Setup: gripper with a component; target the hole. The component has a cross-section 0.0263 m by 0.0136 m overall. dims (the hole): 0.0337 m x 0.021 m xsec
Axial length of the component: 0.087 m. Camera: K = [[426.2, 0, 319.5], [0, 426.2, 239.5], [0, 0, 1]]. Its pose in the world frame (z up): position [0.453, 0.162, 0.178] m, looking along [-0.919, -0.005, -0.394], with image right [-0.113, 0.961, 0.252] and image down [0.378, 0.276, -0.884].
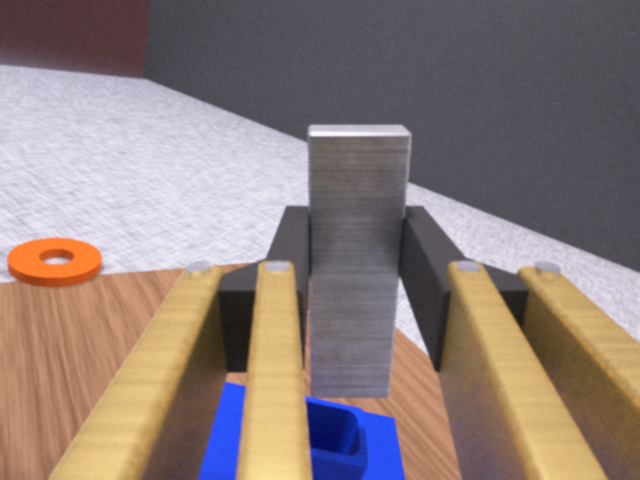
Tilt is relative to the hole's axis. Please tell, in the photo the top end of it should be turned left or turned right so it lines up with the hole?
right

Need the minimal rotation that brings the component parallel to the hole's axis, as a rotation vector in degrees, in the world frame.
[-15, -1, 0]

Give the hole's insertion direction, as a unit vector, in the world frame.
[0.00, 0.00, -1.00]

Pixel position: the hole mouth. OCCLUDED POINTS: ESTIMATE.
[315, 424]

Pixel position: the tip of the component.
[348, 384]

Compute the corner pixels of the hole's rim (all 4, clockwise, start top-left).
[274, 394], [357, 412], [361, 458], [266, 438]

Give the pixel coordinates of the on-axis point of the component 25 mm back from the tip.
[351, 324]

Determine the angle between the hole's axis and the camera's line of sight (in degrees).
44

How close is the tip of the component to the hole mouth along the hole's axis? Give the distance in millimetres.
23 mm

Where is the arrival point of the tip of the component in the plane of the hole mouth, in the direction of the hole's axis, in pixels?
[331, 431]

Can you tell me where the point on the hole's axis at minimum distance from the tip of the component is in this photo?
[331, 377]

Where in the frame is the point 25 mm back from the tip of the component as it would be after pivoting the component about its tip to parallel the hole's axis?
[370, 326]
